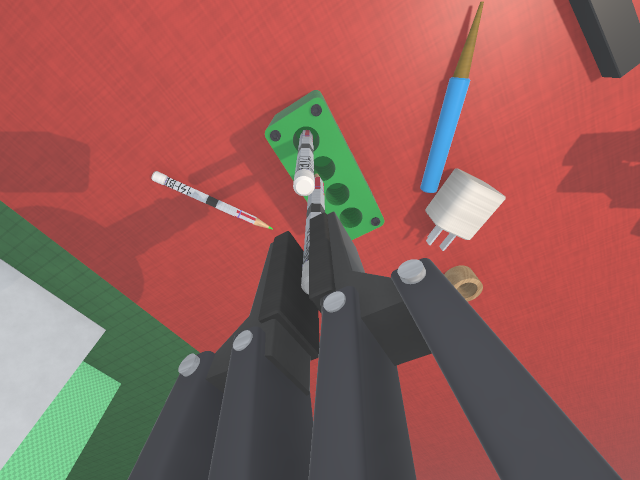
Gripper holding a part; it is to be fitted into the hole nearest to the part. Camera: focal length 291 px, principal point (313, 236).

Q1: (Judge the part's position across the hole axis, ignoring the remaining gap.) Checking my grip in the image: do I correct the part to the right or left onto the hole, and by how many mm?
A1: Right, 3.6 mm
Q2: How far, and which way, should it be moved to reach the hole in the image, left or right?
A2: 3.6 mm right
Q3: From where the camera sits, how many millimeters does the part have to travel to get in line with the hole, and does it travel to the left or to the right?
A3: 3.6 mm, to the right
